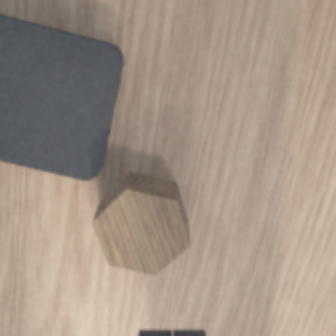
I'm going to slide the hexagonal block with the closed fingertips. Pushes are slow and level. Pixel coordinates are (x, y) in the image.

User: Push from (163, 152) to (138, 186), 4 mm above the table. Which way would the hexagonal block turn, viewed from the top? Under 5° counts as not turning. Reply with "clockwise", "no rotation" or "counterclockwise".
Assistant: counterclockwise
